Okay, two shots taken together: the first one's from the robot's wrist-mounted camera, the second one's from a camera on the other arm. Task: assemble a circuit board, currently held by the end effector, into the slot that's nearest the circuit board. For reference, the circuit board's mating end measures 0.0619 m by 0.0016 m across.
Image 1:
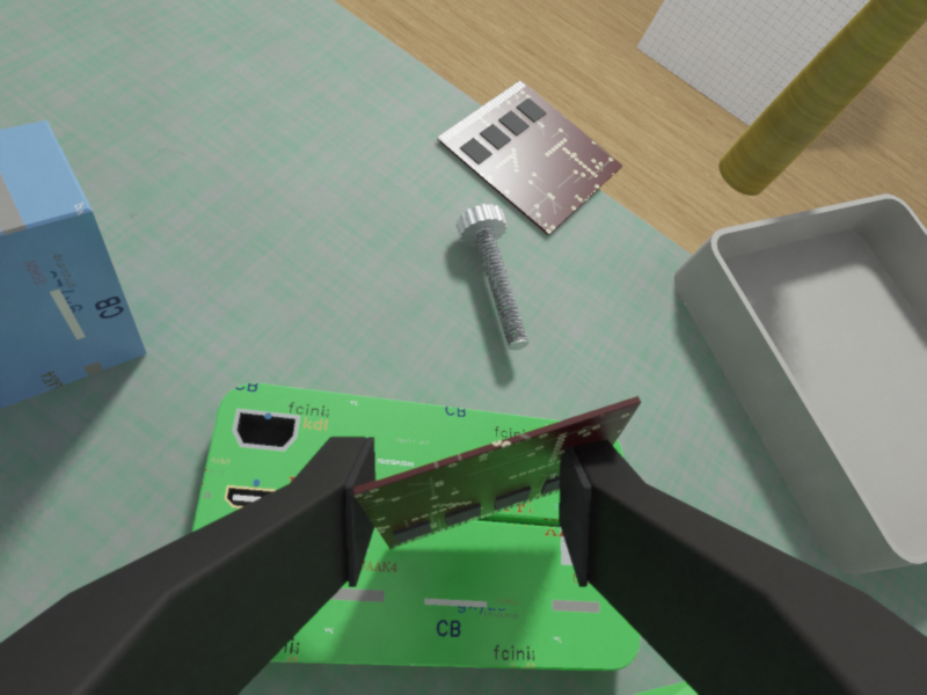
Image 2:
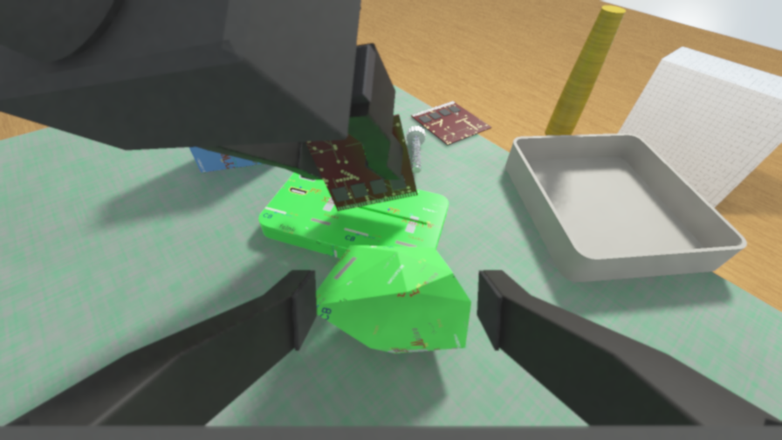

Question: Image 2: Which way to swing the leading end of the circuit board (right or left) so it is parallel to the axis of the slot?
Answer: left

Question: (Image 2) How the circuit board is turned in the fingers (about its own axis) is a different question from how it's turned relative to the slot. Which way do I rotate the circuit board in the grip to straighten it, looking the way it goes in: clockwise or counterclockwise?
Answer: clockwise

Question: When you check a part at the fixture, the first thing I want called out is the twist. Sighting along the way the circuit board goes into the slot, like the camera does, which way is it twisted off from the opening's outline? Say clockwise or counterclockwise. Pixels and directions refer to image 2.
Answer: counterclockwise

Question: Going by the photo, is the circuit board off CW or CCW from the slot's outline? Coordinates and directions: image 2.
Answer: It's off 20° CCW.

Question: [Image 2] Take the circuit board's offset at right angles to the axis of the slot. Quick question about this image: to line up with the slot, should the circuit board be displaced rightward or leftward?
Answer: It should be displaced rightward.

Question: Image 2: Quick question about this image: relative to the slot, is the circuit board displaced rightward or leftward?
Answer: It's displaced leftward.

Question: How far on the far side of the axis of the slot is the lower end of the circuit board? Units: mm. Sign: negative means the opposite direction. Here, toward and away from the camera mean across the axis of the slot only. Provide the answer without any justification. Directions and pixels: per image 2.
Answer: 2.0

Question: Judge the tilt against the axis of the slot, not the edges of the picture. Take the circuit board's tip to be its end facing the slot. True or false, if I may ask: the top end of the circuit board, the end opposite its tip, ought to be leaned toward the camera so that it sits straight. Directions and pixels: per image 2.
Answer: True

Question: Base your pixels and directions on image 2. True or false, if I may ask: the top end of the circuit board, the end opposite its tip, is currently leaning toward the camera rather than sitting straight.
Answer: False

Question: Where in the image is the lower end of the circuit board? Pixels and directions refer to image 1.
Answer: [491, 512]

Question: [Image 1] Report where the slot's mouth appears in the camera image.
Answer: [505, 519]

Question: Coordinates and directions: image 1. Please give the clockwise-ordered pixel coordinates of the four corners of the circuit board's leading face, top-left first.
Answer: [391, 542], [584, 478], [586, 483], [393, 548]

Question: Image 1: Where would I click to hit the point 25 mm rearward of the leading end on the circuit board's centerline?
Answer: [494, 491]

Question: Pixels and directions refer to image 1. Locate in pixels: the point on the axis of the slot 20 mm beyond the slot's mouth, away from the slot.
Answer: [528, 504]

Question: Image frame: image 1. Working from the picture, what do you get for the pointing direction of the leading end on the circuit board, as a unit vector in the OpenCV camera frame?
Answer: [0.00, 0.44, 0.90]

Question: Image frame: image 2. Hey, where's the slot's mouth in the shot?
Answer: [386, 213]

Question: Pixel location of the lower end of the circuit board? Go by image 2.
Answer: [377, 203]

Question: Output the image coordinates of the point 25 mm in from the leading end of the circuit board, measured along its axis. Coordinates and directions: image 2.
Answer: [368, 176]

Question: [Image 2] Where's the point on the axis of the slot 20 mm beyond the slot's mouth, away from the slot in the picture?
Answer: [387, 194]

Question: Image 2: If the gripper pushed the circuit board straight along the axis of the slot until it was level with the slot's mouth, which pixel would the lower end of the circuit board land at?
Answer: [377, 211]

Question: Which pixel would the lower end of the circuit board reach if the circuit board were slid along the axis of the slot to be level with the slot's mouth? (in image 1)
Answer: [482, 518]
